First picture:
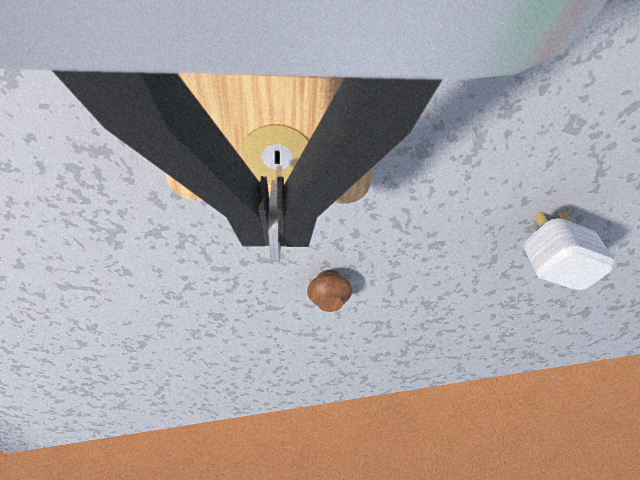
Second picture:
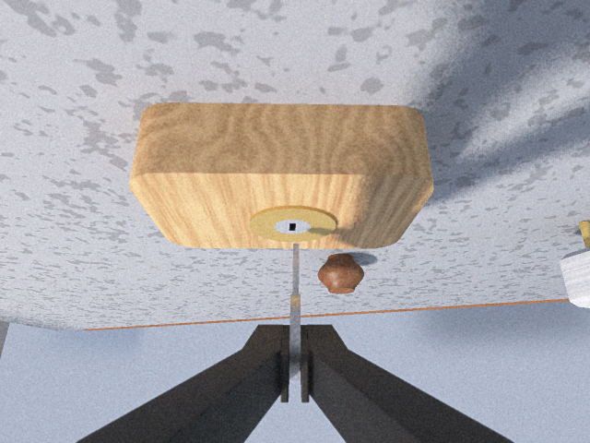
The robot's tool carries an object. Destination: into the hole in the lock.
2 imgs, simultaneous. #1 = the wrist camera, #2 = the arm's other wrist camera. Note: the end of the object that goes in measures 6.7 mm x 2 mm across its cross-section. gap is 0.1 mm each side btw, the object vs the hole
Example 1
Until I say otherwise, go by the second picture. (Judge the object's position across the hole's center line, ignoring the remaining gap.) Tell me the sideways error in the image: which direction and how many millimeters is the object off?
Right, 1.3 mm
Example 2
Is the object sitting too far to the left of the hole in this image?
No
